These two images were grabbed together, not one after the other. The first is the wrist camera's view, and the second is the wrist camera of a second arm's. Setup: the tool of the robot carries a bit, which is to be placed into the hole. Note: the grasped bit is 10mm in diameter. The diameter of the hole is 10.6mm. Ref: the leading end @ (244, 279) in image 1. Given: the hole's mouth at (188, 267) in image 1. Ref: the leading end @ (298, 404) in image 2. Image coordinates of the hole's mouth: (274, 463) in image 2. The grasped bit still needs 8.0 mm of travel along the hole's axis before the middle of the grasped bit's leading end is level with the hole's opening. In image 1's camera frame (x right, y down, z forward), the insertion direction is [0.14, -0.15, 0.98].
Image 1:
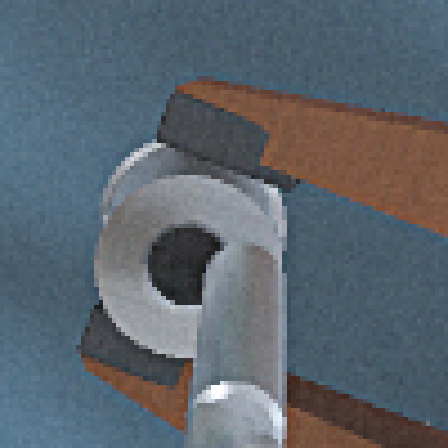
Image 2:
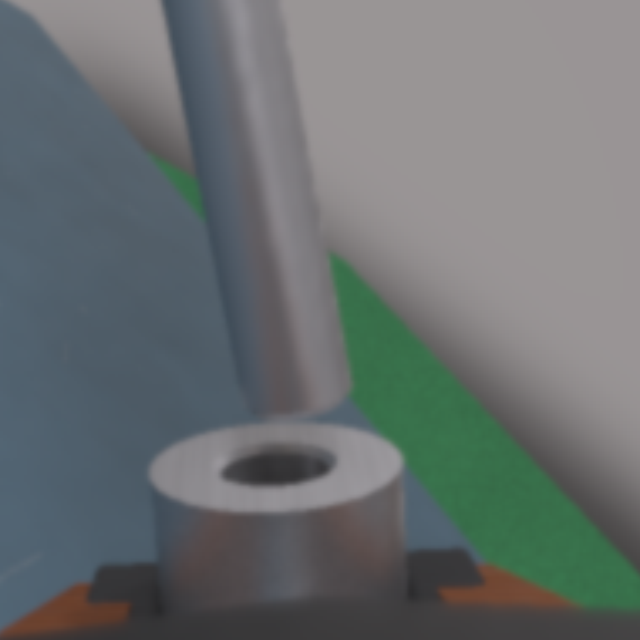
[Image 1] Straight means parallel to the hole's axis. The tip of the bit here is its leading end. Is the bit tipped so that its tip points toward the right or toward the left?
Its tip points toward the right.
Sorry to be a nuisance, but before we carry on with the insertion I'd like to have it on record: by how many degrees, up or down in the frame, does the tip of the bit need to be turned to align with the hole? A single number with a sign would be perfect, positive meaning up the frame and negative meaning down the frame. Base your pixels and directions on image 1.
-7°
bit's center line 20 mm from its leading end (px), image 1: (240, 334)
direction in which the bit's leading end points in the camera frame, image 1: [0.17, -0.26, 0.95]
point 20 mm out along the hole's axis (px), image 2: (261, 262)
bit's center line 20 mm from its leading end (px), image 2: (257, 191)
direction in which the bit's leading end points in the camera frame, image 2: [0.21, 0.95, 0.23]
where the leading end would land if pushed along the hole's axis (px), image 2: (303, 487)
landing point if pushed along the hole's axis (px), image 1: (243, 266)
